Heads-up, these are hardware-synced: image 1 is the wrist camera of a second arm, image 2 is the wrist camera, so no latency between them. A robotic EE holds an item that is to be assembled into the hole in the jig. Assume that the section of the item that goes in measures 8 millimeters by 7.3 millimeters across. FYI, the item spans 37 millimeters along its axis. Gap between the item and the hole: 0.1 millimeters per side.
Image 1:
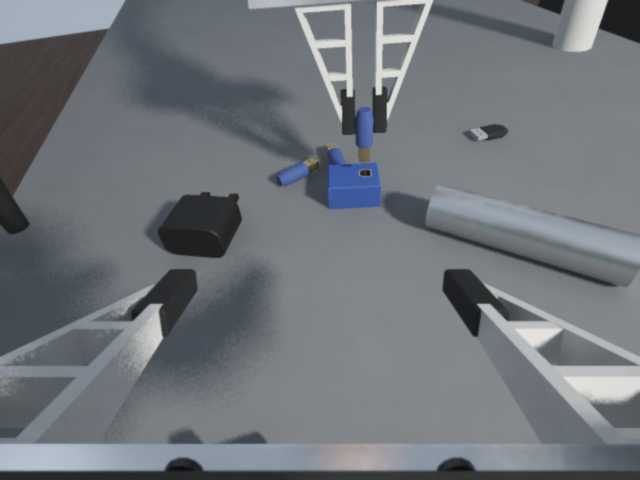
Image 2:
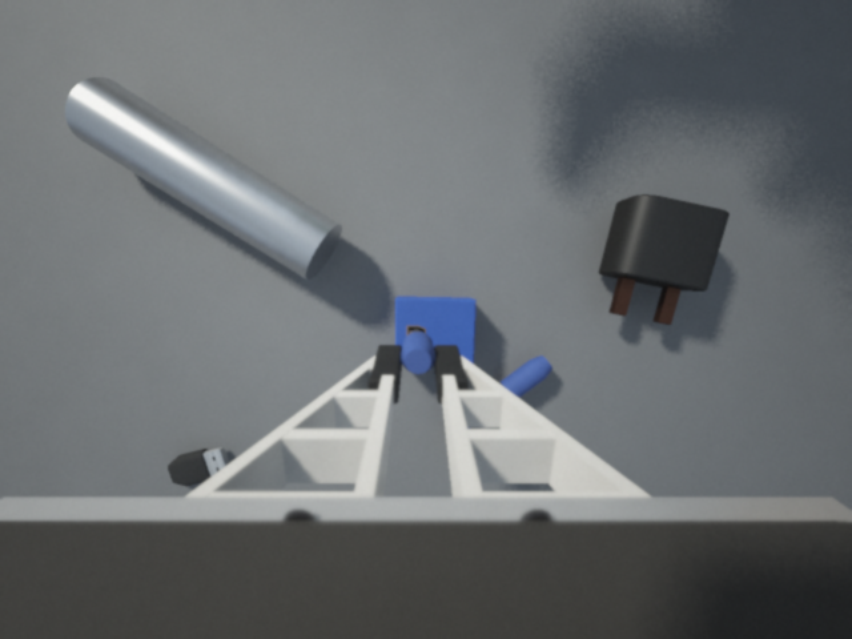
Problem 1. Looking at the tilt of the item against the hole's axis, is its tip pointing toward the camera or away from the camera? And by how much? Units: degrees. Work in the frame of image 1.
0°

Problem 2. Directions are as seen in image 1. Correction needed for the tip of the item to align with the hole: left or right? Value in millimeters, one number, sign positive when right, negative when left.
+0.7
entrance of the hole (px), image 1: (365, 172)
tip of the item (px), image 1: (364, 159)
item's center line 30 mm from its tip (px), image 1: (364, 119)
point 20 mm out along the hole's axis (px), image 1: (365, 148)
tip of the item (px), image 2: (418, 340)
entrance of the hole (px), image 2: (416, 335)
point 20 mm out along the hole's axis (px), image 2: (416, 344)
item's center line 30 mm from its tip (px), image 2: (418, 356)
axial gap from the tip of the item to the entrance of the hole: 11.0 mm
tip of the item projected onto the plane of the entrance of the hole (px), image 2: (417, 335)
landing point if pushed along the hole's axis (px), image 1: (364, 172)

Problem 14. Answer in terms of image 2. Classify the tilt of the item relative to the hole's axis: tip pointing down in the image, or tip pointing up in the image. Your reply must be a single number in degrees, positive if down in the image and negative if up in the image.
0

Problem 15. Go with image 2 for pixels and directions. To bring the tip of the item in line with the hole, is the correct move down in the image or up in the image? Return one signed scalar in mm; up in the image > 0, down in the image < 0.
0.0
